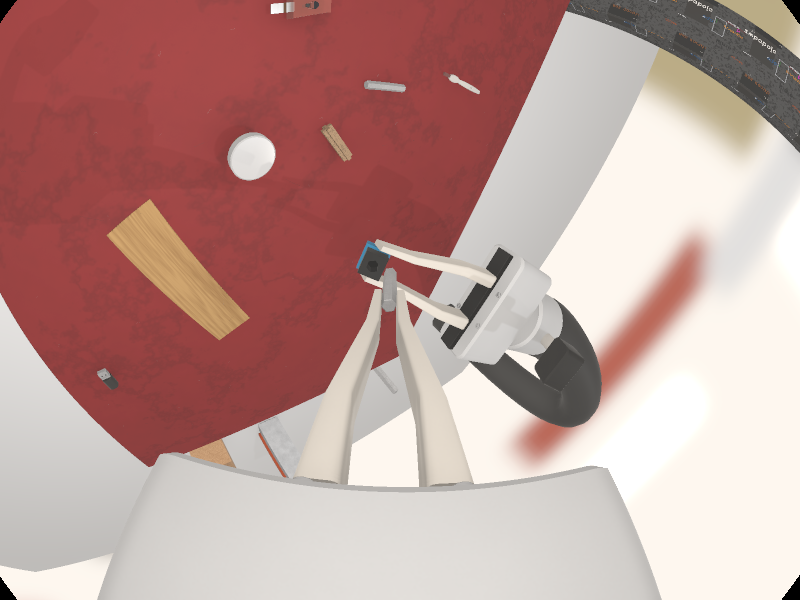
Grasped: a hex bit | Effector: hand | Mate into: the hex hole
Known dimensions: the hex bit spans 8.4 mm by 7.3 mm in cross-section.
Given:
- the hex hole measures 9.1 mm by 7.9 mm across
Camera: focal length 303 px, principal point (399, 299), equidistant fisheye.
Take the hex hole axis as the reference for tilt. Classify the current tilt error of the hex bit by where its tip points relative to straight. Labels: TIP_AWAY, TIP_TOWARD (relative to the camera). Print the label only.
TIP_TOWARD

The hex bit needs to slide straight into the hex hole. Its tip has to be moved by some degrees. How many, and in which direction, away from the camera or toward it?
4 degrees, away from the camera.

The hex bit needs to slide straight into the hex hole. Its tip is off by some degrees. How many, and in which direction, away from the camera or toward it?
4 degrees, toward the camera.

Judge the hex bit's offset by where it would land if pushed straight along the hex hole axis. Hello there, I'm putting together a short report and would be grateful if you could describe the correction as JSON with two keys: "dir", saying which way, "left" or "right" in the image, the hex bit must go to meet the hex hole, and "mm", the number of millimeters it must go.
{"dir": "left", "mm": 11.7}

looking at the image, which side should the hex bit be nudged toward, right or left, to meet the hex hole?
left
